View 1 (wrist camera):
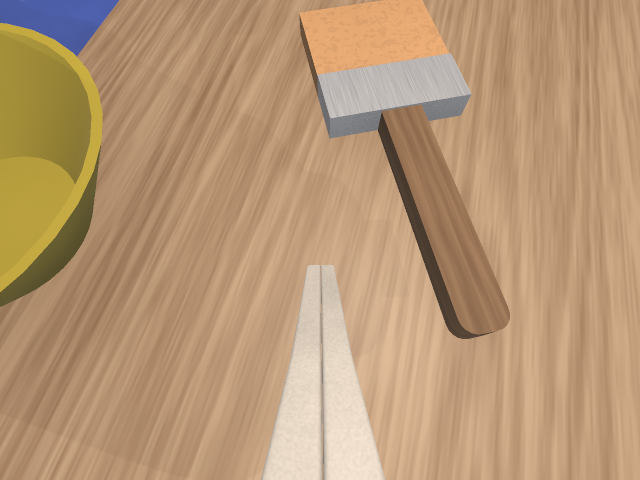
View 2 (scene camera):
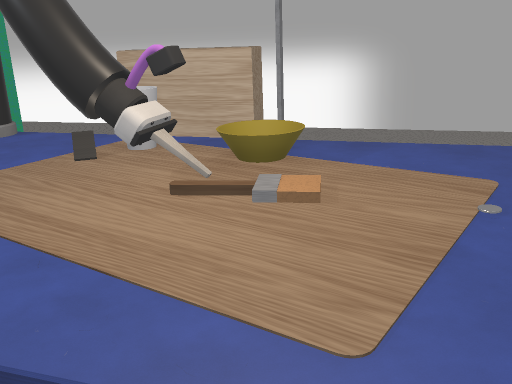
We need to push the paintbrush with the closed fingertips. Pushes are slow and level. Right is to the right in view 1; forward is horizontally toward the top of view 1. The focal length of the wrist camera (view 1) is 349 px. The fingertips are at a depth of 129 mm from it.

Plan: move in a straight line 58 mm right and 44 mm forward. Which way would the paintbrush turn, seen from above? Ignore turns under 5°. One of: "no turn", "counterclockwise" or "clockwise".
counterclockwise

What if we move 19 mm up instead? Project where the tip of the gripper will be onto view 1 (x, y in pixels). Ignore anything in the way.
(320, 252)

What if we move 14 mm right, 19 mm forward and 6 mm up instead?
(359, 217)

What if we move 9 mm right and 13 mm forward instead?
(343, 238)
